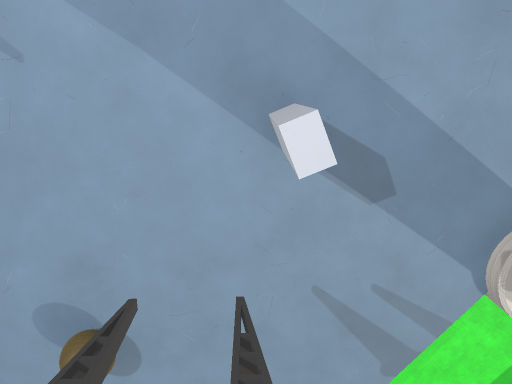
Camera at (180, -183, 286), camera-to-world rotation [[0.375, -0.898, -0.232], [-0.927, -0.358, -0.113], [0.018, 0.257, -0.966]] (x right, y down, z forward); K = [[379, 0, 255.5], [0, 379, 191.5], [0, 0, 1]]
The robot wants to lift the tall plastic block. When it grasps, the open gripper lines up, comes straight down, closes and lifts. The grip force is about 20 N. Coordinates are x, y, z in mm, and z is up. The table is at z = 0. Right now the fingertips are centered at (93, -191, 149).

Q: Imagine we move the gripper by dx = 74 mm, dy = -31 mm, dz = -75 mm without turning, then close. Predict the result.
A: It's held firmly, and lifts cleanly.

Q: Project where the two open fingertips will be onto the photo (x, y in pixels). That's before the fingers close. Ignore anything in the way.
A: (269, 139) and (340, 138)

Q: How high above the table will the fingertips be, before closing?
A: 74 mm
